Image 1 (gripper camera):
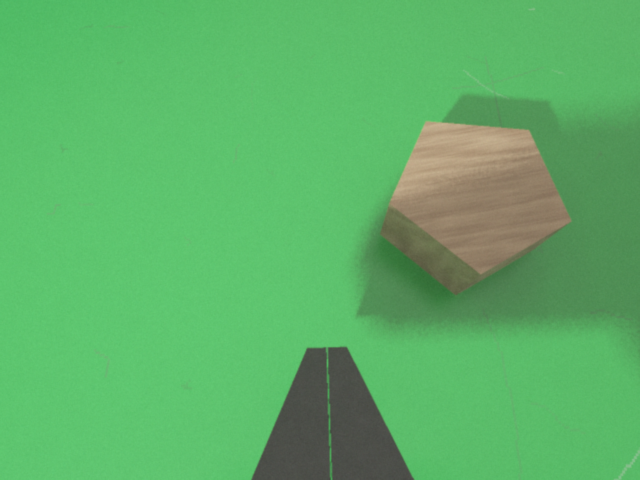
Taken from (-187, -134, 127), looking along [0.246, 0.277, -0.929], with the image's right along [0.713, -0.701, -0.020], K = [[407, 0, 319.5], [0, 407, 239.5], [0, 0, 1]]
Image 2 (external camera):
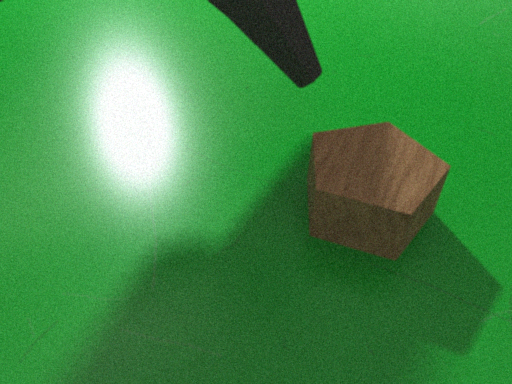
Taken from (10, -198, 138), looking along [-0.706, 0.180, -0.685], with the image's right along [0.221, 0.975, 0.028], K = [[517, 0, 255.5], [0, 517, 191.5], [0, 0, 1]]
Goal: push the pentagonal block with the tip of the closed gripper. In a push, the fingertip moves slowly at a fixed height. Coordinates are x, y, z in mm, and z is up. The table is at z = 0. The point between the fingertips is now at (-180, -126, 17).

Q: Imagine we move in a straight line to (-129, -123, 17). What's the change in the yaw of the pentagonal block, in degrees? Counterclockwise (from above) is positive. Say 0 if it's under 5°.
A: 0

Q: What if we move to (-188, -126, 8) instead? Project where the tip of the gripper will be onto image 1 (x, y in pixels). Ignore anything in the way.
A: (306, 383)

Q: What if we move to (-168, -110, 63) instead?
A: (313, 211)

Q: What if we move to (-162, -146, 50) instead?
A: (475, 352)

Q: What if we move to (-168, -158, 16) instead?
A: (454, 421)

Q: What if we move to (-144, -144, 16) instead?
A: (468, 312)
